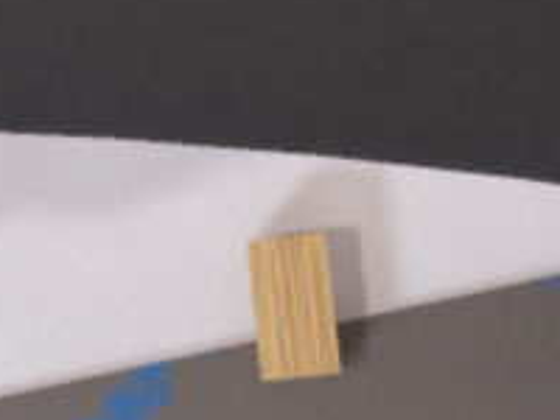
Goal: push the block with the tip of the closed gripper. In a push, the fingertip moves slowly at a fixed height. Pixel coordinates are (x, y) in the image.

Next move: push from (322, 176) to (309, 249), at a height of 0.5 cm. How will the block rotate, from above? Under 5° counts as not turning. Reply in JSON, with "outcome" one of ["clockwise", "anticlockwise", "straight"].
{"outcome": "straight"}
